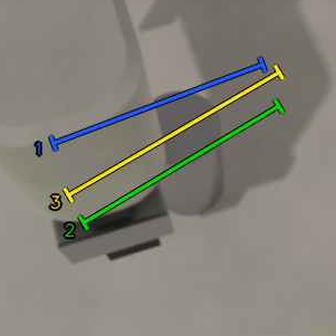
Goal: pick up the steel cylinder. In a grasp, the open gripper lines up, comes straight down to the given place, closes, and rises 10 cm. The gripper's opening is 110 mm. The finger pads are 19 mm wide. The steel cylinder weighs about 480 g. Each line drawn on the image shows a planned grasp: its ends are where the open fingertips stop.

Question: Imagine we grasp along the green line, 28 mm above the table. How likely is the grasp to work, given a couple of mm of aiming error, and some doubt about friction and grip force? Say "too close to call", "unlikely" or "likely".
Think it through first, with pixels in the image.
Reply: Open fingertips: (83, 222) and (278, 106)
Way in: clear.
The fingers overlap it by 32 mm from their tips.
Width at the pads: 35 mm
Once gripped, the pads press on it head-on.
Weight: about 480 g
Center of mass: (184, 158), 1 mm horizontally from the middle of where it's gripped
The pads can hold that.
Answer: likely
